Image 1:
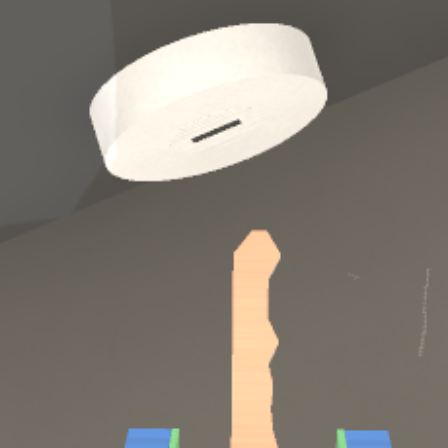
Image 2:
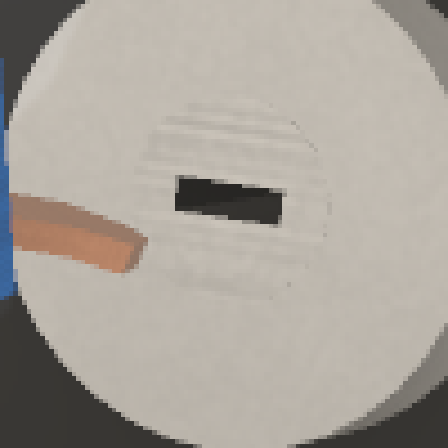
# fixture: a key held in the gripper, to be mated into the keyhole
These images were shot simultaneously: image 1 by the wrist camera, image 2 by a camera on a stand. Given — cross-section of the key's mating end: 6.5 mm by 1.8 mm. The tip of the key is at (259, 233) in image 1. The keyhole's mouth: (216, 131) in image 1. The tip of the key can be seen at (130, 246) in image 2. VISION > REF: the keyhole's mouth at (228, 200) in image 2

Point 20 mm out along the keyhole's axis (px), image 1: (263, 275)
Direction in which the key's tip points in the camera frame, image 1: [0.02, -0.97, 0.23]
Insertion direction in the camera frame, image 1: [-0.29, -0.94, 0.18]
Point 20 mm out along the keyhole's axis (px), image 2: (74, 224)
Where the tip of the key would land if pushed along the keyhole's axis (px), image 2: (239, 228)
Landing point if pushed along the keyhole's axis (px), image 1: (225, 131)
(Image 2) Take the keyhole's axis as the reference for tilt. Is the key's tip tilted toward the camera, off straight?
Yes.
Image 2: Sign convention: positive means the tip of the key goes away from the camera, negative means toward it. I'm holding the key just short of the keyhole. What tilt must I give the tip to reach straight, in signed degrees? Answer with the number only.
13
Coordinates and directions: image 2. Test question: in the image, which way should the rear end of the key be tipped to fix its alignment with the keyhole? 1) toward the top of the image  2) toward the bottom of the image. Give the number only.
2
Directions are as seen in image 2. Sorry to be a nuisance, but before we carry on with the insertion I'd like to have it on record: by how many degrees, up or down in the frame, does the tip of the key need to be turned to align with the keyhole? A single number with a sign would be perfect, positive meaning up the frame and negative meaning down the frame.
+13°
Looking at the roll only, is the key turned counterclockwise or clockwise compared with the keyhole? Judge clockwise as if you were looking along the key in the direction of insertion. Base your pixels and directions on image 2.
Clockwise
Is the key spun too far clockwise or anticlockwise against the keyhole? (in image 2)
clockwise
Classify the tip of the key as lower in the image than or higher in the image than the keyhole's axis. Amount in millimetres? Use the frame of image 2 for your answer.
1.7 mm lower
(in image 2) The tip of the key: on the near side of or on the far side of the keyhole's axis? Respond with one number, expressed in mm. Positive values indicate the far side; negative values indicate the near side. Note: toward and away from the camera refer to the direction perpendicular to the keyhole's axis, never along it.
-0.4
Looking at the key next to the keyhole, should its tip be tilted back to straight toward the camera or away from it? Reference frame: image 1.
Its tip should be tilted back toward the camera.
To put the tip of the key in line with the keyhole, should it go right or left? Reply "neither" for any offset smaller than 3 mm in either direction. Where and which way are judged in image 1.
neither
